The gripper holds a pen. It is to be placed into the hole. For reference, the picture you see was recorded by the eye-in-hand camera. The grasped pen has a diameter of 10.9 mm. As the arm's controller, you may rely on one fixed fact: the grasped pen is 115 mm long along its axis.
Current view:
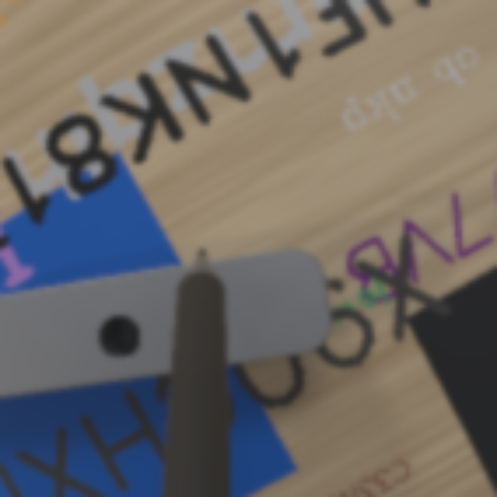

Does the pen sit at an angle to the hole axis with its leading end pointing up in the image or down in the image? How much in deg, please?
29° up

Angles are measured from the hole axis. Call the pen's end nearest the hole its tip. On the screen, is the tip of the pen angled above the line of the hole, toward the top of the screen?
Yes

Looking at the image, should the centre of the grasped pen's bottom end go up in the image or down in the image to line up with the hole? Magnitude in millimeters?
22.0 mm down

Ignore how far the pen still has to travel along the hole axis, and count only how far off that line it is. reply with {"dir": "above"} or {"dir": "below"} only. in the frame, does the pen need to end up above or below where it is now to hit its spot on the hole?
{"dir": "below"}

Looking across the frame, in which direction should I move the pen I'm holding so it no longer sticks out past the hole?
To the left.

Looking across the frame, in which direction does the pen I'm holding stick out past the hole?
To the right.
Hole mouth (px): (119, 337)
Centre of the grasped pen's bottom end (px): (202, 250)
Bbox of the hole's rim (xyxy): [98, 315, 140, 358]
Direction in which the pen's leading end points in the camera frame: [0.00, -0.54, 0.84]

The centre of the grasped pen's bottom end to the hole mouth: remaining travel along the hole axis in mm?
Hard to tell from nearly end-on: probably 2 to 25 mm. A side view would help.
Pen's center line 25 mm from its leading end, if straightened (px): (189, 243)
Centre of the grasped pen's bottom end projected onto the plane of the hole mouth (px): (206, 252)
